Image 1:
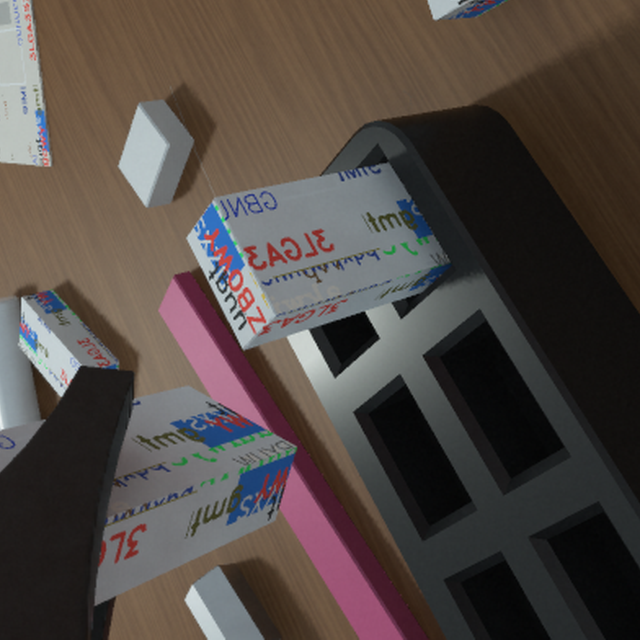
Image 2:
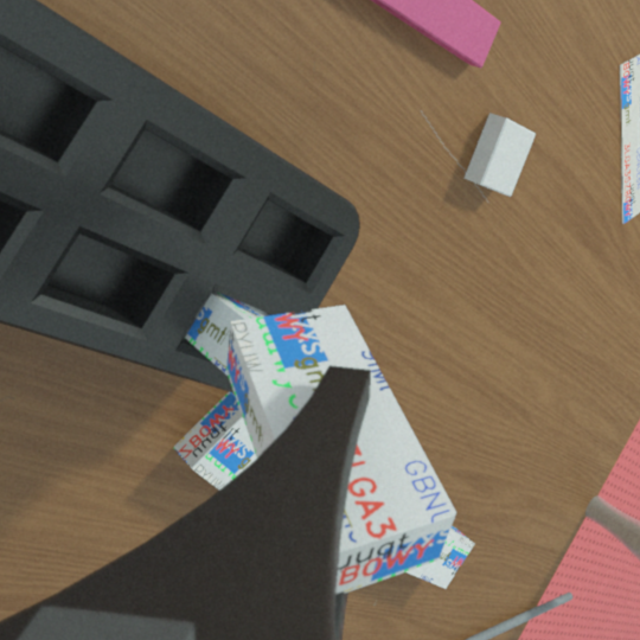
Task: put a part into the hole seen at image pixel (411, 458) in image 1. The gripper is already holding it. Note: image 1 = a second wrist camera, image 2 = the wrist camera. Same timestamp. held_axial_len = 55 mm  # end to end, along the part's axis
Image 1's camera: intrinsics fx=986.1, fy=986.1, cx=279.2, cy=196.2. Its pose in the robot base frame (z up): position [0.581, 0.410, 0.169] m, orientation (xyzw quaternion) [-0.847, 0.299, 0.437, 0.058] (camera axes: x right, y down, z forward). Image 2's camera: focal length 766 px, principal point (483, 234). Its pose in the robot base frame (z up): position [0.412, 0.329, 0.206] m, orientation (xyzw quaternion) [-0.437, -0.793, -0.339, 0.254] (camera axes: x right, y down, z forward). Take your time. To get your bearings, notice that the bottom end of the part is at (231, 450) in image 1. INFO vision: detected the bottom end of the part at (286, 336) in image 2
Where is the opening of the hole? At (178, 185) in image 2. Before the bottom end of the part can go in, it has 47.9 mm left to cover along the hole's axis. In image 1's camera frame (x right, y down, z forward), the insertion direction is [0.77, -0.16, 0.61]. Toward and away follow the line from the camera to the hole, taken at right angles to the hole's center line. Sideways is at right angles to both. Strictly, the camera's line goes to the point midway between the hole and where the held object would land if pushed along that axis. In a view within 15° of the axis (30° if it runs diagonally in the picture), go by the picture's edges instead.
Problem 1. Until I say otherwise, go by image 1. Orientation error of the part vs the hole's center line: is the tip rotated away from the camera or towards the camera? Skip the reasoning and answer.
away

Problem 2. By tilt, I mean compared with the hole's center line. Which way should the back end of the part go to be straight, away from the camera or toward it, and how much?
Away from the camera, 20 degrees.

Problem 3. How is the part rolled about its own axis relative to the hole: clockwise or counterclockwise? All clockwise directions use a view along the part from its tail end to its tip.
counterclockwise

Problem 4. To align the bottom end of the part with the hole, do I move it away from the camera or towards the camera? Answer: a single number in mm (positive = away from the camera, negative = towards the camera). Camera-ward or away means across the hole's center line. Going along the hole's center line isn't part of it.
13.8

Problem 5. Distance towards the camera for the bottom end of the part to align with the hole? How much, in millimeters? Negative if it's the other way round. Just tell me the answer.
-13.8

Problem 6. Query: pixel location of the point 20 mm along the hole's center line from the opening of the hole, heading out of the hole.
(340, 491)

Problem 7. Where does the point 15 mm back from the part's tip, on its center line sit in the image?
(175, 470)

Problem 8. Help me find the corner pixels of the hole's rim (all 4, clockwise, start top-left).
(361, 416), (399, 386), (466, 504), (423, 529)

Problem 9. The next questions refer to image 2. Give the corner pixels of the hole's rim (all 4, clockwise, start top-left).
(149, 130), (237, 181), (204, 234), (112, 190)

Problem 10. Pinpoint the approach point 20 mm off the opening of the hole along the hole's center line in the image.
(217, 209)

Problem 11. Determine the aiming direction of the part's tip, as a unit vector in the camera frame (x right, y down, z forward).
[-0.47, -0.58, 0.67]

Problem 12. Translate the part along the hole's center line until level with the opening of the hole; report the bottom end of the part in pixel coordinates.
(184, 260)

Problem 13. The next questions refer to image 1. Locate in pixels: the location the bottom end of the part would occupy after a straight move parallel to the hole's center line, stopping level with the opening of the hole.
(423, 374)
